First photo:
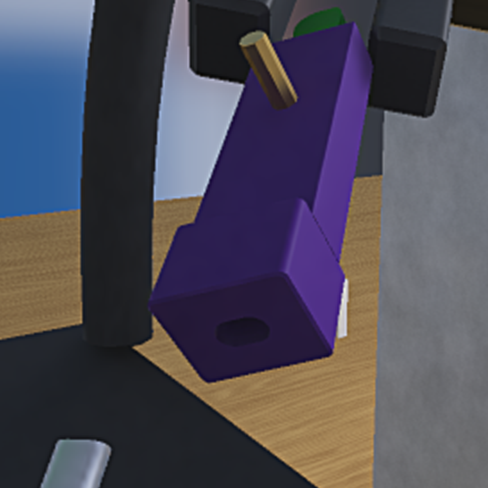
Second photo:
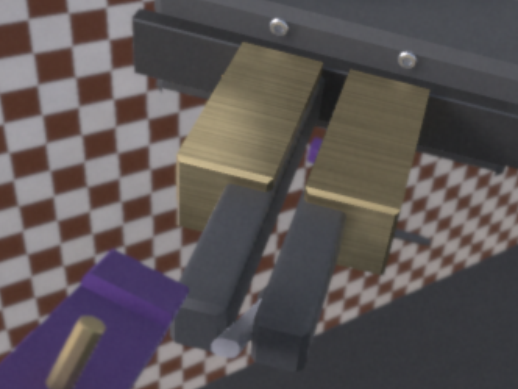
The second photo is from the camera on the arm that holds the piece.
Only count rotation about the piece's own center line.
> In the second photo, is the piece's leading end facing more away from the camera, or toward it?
Away
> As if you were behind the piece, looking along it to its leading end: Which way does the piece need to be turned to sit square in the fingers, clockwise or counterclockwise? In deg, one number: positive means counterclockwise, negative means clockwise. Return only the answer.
27.9
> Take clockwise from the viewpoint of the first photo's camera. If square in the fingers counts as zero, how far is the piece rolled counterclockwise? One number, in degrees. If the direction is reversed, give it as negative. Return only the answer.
27.9
